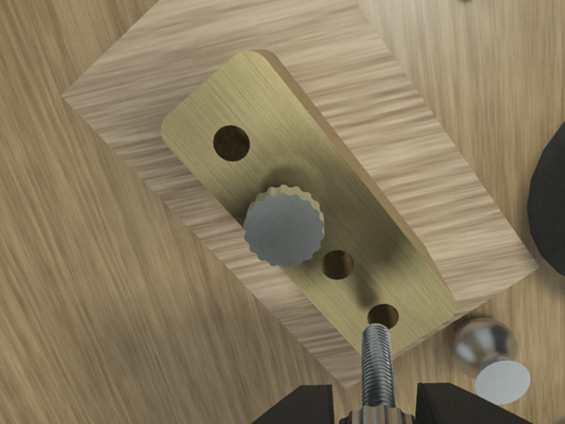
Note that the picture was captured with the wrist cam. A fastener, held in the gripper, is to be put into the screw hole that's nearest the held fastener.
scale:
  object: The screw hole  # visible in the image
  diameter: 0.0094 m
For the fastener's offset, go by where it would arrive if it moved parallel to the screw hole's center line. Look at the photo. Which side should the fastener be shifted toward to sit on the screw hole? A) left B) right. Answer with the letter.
B

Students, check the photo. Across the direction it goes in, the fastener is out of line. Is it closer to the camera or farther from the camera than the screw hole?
Closer

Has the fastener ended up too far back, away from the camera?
No

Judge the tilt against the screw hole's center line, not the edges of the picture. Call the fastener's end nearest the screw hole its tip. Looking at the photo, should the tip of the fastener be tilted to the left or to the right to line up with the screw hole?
To the left.
